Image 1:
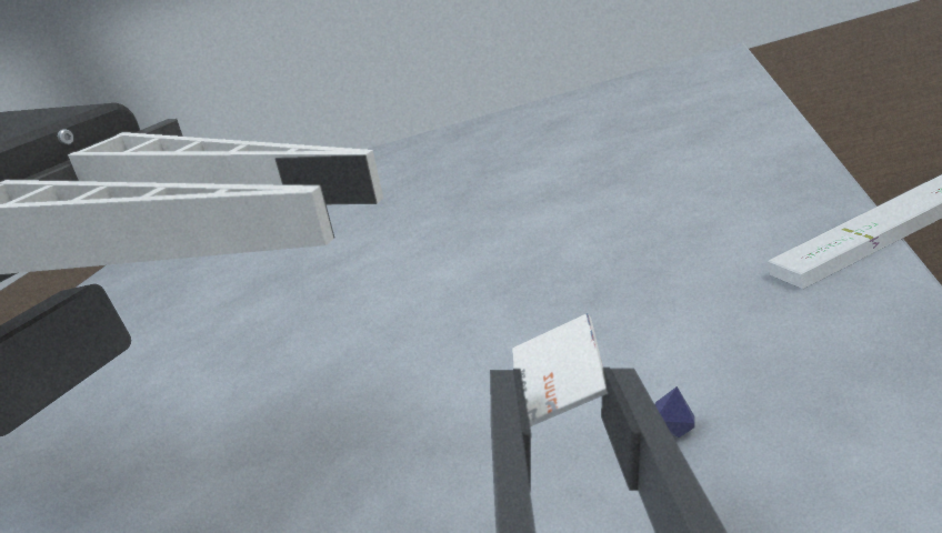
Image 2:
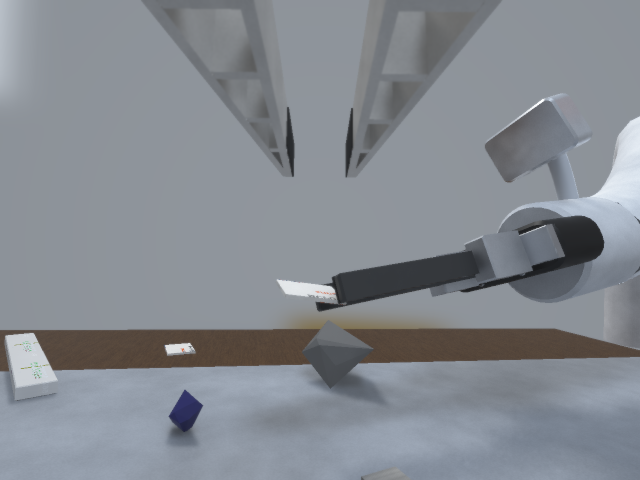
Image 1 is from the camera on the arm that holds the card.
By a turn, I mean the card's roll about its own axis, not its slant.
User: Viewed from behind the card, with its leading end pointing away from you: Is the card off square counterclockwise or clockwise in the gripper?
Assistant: counterclockwise
